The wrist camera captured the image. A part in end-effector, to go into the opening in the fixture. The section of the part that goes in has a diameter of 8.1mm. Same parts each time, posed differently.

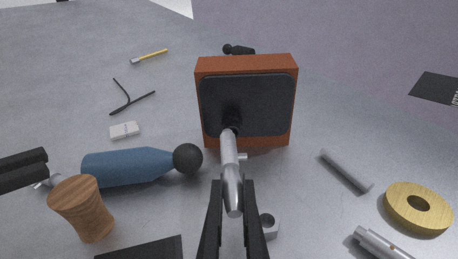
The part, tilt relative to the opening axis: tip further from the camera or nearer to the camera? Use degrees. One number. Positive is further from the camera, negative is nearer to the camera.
-1.9

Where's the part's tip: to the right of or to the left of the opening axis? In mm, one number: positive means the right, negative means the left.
-3.6

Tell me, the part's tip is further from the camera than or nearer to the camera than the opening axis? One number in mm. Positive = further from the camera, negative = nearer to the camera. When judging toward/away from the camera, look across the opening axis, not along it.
-2.6

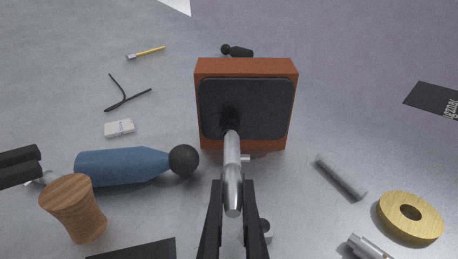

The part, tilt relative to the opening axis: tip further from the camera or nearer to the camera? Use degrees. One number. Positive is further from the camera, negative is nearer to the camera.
0.1

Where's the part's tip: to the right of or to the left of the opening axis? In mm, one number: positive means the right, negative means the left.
1.7

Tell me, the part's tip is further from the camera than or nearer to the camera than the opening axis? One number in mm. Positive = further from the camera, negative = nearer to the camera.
-2.3

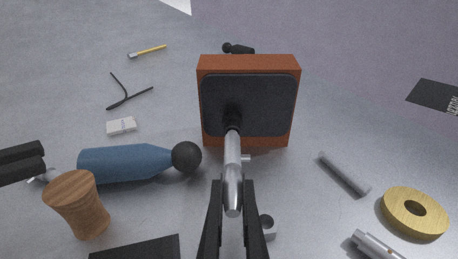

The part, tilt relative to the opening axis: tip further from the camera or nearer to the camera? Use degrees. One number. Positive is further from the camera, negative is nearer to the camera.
0.0

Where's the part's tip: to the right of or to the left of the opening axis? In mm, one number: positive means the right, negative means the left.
0.0

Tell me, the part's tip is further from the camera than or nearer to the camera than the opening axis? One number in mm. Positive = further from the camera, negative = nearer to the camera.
0.0

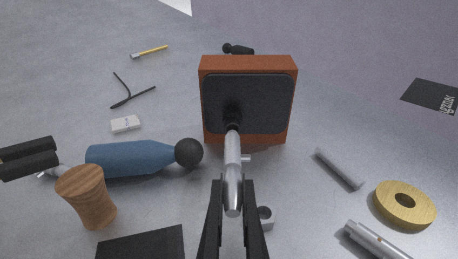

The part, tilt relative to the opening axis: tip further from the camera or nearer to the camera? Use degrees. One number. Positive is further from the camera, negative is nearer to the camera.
0.0

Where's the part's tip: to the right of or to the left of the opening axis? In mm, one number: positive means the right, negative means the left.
-0.1

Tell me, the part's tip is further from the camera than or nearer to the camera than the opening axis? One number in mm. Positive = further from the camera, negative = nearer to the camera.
-3.7

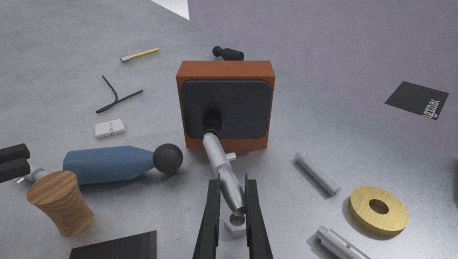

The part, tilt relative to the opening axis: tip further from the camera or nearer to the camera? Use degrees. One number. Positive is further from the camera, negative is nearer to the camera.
3.8

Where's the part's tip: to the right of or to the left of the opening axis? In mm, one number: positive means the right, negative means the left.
-1.4

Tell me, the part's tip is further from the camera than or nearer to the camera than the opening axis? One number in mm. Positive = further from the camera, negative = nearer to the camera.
-7.5

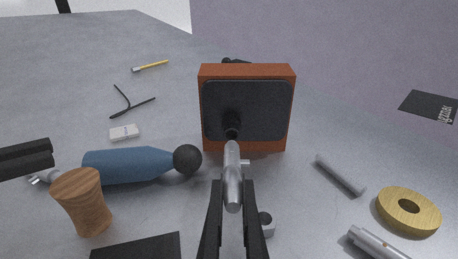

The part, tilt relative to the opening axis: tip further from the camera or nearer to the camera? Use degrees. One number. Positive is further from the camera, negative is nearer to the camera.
7.4

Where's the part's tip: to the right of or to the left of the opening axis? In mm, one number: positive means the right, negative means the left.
0.1

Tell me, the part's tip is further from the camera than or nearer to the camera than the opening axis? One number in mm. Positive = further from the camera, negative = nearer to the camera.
3.6

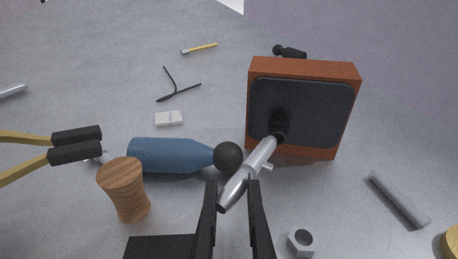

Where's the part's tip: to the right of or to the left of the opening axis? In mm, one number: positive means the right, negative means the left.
-3.9

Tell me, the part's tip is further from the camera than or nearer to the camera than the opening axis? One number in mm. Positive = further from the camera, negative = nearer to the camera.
-0.3

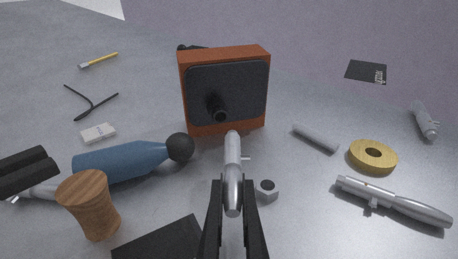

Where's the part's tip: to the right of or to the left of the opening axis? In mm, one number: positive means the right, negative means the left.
3.2
